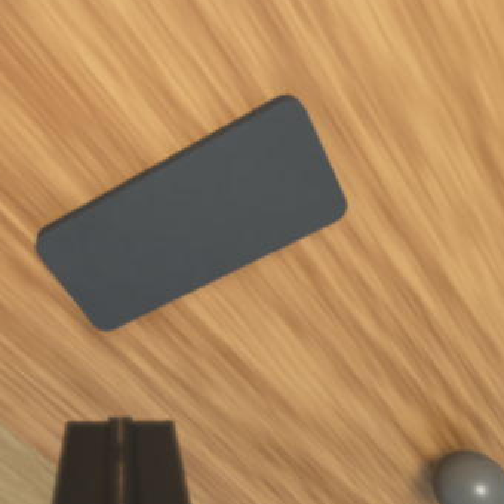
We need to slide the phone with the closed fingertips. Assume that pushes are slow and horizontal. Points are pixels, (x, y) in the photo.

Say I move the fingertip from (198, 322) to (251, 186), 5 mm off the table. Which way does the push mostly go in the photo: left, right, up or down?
up

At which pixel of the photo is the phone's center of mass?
(187, 224)

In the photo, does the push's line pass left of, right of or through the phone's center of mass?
Right of it

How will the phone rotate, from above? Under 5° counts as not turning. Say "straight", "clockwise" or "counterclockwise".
counterclockwise
